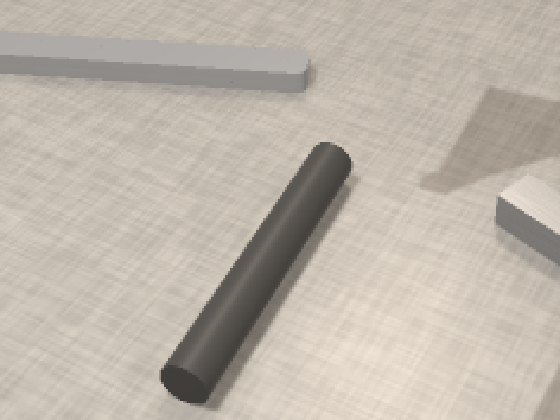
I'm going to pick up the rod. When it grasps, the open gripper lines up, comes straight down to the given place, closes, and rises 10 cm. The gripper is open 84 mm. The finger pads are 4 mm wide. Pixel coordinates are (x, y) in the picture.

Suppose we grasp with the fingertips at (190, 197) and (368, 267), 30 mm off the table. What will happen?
The fingers miss it, and close on air.
